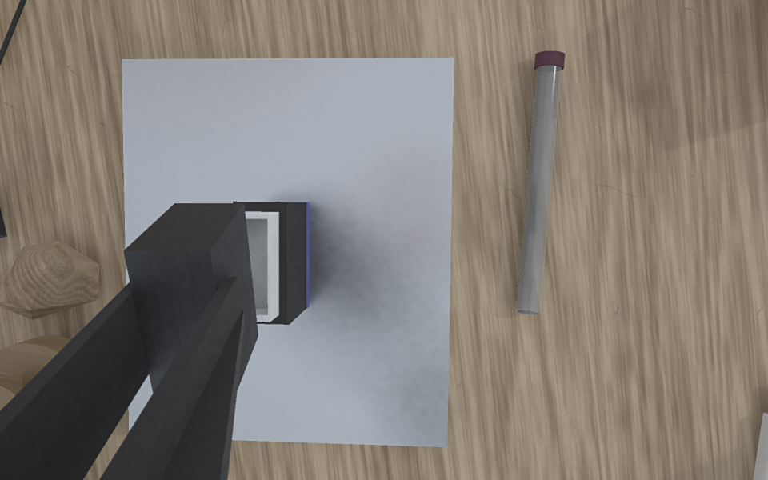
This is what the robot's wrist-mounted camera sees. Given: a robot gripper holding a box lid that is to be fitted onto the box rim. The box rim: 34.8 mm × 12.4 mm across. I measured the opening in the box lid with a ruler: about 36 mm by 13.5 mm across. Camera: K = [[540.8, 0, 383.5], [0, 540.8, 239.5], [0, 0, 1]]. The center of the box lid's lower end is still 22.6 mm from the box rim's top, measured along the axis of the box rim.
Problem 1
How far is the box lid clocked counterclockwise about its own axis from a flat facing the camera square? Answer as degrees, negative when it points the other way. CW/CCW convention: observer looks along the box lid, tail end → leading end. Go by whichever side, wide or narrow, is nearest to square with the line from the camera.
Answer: 34
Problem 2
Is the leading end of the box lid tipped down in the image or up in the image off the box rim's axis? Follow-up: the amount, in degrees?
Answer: 19° up
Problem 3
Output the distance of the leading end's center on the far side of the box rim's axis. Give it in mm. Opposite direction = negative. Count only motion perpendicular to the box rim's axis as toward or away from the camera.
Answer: 1.5
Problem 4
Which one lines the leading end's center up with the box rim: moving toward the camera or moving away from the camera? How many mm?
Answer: 1.5 mm toward
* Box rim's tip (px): (250, 267)
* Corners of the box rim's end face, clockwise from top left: (231, 211), (269, 212), (270, 321), (231, 321)
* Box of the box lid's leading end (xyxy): [175, 202, 258, 335]
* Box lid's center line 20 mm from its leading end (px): (195, 309)
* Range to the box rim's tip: 17.7 cm
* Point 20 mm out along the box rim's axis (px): (229, 275)
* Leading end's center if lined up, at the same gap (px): (226, 276)
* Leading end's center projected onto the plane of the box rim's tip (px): (244, 263)
